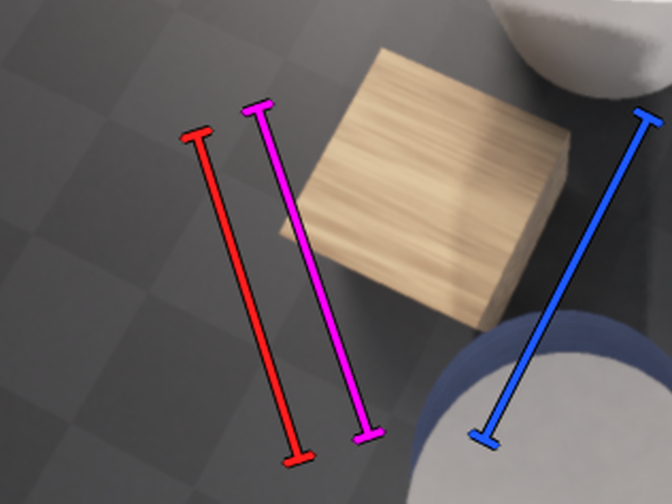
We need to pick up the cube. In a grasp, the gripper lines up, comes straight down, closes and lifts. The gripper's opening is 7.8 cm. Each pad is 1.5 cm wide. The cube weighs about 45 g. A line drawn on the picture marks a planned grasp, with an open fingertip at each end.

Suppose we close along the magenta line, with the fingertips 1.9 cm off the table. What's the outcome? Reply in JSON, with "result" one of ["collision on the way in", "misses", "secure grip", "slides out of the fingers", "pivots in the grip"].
{"result": "slides out of the fingers"}
